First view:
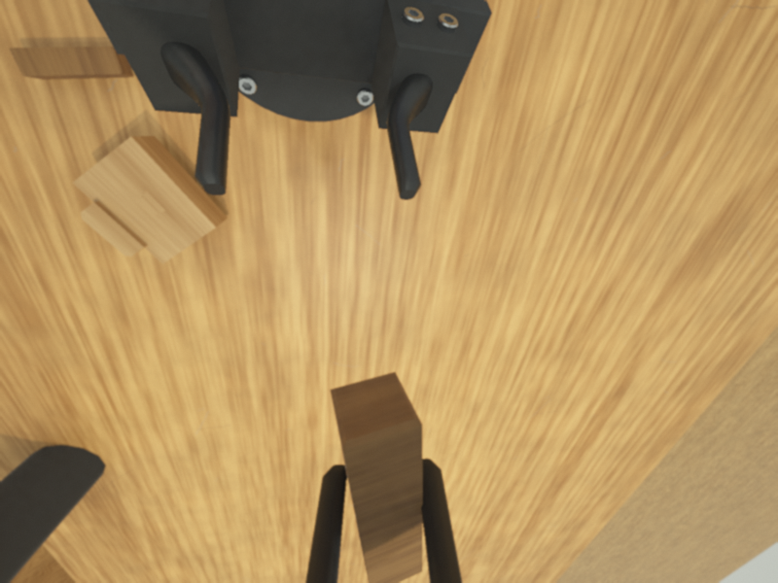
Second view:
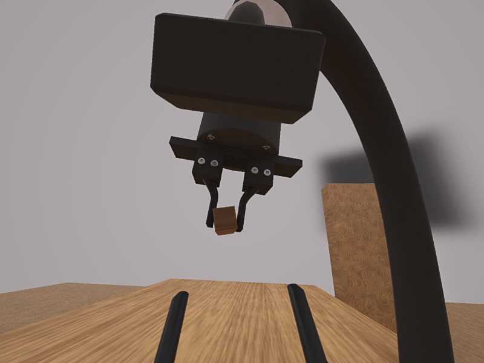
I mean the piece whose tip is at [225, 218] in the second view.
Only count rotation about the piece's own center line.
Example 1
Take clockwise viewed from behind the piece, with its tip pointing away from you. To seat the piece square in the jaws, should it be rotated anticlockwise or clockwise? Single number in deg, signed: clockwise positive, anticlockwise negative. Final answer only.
-17
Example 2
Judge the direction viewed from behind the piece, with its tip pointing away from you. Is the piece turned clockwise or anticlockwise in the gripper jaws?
clockwise
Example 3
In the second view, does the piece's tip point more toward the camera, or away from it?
toward
